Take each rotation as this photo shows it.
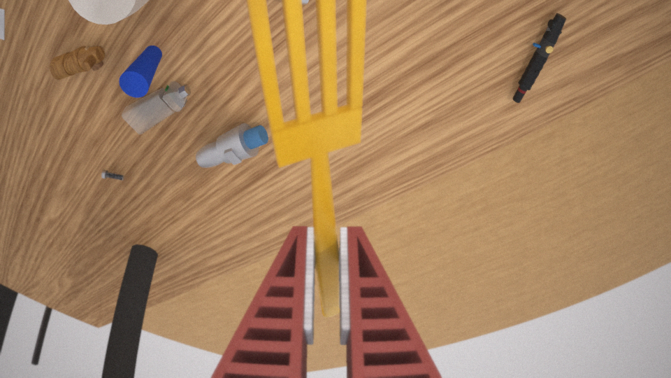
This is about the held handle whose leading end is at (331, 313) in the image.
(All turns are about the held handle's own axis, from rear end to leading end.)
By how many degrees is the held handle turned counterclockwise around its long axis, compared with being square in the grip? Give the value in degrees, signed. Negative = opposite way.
+21
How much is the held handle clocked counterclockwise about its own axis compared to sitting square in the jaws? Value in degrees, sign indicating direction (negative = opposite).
+21
